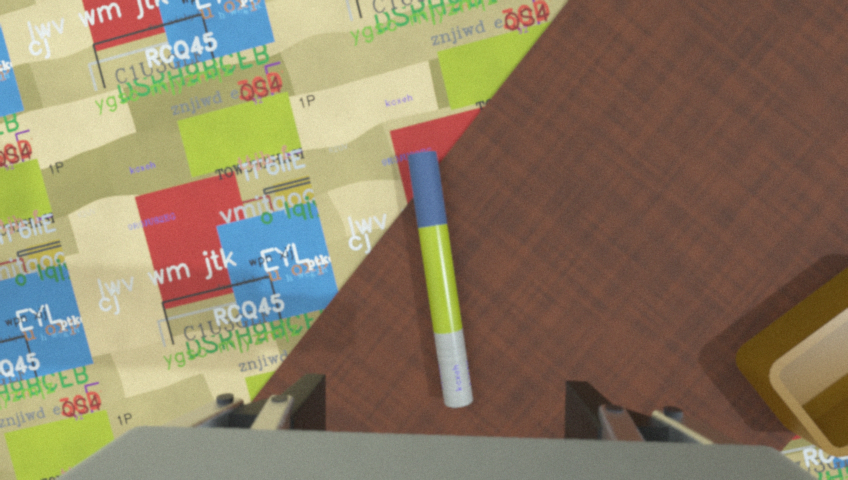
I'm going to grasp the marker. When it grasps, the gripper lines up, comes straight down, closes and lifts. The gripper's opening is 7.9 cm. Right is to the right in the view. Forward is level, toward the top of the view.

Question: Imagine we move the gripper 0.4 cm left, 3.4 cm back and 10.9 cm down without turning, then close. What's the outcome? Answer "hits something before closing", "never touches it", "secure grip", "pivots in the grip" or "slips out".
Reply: secure grip

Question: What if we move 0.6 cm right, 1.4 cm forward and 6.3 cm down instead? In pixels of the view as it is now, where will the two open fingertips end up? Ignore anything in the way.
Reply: (373, 325) and (544, 329)

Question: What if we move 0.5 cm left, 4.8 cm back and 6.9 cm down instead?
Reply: (352, 448) and (516, 454)

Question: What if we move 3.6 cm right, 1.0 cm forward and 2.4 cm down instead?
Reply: (434, 360) and (646, 365)

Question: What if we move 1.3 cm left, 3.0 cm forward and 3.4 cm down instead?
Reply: (315, 301) and (512, 305)

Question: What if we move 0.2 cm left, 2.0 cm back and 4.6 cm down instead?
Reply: (348, 411) and (531, 417)

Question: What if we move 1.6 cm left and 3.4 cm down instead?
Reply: (308, 374) and (503, 379)

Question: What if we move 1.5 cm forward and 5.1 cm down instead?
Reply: (355, 328) and (535, 332)
